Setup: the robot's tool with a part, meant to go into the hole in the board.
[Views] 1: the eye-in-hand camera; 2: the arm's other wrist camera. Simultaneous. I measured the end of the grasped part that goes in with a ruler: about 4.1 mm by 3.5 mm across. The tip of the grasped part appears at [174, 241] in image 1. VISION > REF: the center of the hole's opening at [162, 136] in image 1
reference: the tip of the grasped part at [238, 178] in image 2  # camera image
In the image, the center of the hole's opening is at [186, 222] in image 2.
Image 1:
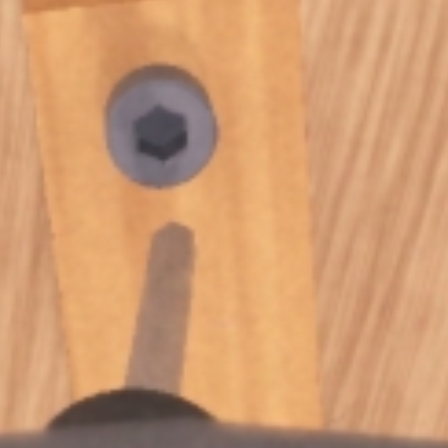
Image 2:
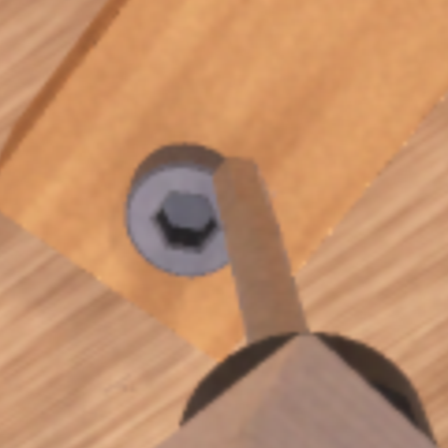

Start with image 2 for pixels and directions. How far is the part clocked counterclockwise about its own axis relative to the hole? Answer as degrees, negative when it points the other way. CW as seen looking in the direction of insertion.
3
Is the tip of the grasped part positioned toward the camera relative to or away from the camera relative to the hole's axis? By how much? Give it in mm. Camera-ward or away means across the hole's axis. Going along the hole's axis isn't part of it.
7 mm toward
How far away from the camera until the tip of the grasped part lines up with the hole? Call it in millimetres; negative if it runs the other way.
7
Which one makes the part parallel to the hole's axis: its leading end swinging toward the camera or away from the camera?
Away
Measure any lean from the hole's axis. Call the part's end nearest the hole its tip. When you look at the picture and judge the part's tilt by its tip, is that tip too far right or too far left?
The tip is too far left.
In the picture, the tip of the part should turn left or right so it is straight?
right
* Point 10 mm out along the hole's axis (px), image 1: [169, 170]
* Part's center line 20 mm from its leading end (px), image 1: [160, 338]
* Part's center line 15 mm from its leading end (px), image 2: [257, 254]
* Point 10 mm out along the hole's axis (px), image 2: [179, 263]
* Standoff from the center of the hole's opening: 7 mm
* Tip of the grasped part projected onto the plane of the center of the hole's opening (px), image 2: [240, 153]
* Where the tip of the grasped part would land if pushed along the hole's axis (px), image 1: [169, 216]
